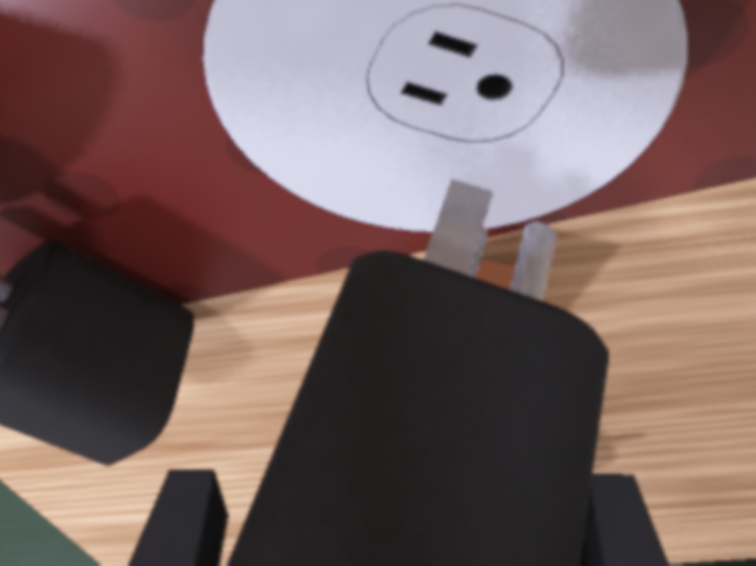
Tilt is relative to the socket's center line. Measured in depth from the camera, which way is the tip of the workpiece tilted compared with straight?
Toward the camera
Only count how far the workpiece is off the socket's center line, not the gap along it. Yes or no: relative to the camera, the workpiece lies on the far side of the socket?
Yes
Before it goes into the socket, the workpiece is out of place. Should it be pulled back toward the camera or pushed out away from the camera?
Pulled back
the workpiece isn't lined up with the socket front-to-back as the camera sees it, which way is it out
back, away from the camera
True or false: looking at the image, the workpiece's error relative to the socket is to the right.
True
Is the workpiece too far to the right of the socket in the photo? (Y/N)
Y
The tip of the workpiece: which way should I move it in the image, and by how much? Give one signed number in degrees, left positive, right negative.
20°
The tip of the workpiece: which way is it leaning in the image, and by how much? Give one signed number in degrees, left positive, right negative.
-20°
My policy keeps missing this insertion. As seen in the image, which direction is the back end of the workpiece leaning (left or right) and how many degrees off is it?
Left, 20 degrees
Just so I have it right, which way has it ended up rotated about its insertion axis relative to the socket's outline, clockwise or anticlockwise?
Anticlockwise
